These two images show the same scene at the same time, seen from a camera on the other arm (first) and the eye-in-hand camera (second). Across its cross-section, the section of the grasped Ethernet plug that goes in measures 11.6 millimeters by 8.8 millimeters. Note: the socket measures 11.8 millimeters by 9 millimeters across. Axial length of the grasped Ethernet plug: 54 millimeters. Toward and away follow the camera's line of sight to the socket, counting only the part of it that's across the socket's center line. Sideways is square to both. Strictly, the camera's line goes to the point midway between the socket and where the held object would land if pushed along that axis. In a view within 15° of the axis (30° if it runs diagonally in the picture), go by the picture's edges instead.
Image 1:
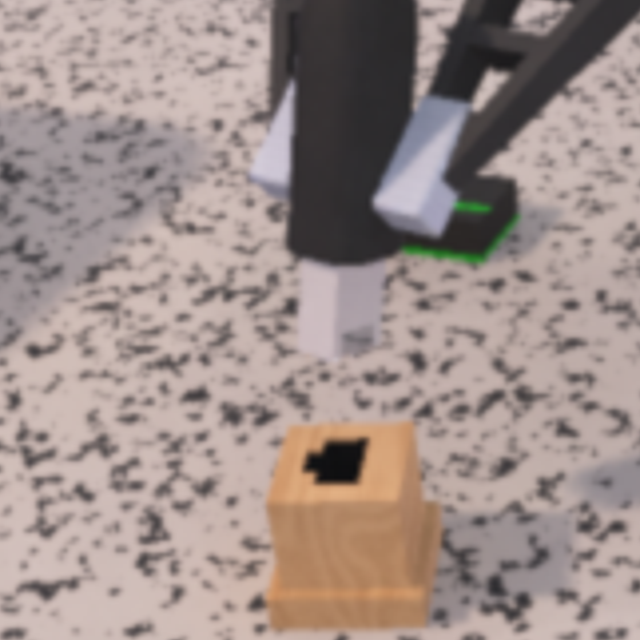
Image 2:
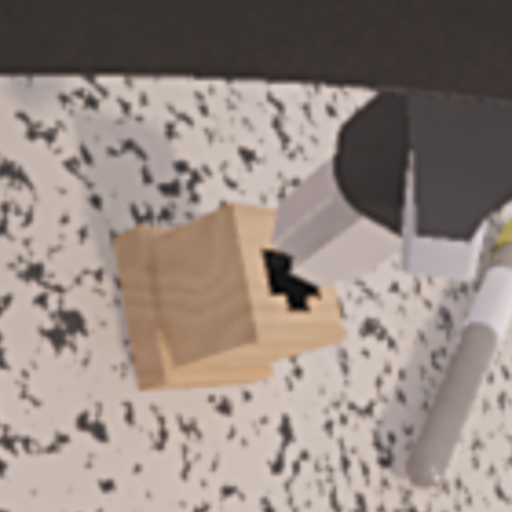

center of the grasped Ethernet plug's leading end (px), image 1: (338, 349)
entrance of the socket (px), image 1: (341, 461)
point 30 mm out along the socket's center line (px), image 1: (314, 283)
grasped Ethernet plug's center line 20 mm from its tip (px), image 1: (346, 218)
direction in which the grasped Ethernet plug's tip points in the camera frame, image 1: [-0.08, 0.94, 0.33]
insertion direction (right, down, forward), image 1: [0.09, 0.84, 0.54]
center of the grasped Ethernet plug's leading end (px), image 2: (313, 244)
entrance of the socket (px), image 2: (292, 274)
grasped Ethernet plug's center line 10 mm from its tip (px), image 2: (363, 205)
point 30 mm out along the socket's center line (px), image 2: (481, 207)
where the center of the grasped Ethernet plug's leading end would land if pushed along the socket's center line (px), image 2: (238, 273)
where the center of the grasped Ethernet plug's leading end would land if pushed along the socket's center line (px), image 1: (349, 418)

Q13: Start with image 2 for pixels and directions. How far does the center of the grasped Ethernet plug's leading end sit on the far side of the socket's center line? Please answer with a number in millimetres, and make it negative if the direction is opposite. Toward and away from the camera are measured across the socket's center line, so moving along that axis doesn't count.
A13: -11.0

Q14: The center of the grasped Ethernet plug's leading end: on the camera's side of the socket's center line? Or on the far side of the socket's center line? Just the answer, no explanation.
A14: camera's side

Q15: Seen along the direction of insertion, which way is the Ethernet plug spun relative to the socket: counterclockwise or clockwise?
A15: It's spun clockwise.

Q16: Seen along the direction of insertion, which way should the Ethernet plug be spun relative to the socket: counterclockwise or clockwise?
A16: It should be spun counterclockwise.

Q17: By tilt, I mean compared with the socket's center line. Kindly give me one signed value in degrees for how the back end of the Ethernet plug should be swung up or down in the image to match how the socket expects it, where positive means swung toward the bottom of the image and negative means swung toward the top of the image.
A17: +12.0°

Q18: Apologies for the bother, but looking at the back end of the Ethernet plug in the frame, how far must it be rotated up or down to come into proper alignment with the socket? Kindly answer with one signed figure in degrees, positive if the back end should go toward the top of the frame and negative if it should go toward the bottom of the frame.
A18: -12.0°

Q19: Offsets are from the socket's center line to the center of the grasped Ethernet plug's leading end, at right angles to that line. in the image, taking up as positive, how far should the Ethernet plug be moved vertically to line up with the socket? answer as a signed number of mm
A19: -2.6 mm

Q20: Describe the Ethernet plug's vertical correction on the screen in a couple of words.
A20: Move it down

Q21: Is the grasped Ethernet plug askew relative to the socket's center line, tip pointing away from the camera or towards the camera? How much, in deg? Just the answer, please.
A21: 11.6 degrees away

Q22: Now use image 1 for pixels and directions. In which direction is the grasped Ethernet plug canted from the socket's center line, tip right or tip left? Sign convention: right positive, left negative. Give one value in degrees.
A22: -11.4

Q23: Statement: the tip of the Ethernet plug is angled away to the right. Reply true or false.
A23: false

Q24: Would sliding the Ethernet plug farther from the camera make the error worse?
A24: Yes

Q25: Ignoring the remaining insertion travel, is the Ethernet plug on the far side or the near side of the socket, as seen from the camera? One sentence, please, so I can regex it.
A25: It is on the far side.

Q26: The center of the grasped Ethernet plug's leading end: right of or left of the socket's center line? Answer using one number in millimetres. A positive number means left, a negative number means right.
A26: -2.1

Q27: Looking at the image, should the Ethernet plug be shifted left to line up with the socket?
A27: Yes
